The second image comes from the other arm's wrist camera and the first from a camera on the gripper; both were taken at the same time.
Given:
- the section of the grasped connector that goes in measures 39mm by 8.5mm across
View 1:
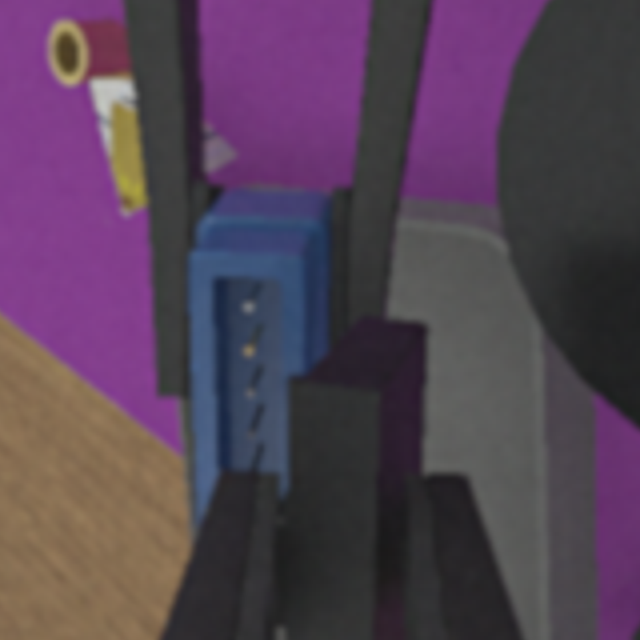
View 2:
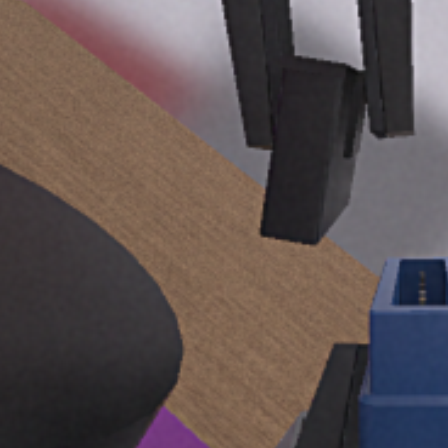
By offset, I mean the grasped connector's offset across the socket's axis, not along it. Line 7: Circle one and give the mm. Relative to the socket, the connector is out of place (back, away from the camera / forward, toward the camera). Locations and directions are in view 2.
Back, away from the camera, 2.6 mm
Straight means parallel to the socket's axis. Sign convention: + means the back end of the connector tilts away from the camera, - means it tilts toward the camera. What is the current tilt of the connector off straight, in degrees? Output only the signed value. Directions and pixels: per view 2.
-5
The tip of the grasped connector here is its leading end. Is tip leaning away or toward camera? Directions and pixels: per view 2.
away
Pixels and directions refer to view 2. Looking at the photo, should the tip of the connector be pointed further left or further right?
It should be pointed further right.
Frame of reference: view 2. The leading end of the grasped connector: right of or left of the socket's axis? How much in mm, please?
Left, 18.5 mm
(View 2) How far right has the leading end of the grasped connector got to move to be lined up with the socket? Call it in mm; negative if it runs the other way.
18.5
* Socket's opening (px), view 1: [248, 419]
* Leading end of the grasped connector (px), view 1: [388, 474]
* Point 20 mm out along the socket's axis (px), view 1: [218, 499]
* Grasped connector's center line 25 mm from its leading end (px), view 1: [330, 580]
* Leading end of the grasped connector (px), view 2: [311, 217]
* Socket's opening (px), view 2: [422, 278]
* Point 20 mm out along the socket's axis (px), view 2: [420, 159]
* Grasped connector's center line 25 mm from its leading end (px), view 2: [334, 71]
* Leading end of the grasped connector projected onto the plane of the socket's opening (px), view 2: [312, 278]
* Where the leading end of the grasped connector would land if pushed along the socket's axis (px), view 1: [392, 434]
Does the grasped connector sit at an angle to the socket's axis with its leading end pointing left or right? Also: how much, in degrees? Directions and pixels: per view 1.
Right, 11 deg
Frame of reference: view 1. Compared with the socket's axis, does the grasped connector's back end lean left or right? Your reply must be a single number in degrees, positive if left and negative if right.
11
